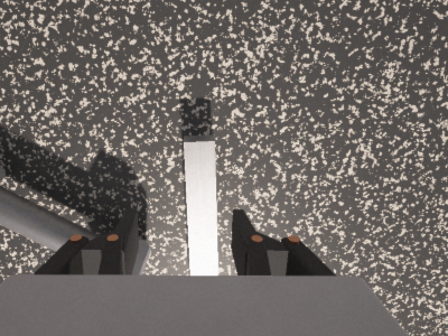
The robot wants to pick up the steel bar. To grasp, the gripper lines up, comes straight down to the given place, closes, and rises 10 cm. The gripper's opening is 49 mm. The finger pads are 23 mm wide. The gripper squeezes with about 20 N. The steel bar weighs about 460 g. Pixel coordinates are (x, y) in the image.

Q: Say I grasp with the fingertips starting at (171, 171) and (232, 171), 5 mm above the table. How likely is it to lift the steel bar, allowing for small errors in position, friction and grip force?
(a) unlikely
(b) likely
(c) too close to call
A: b
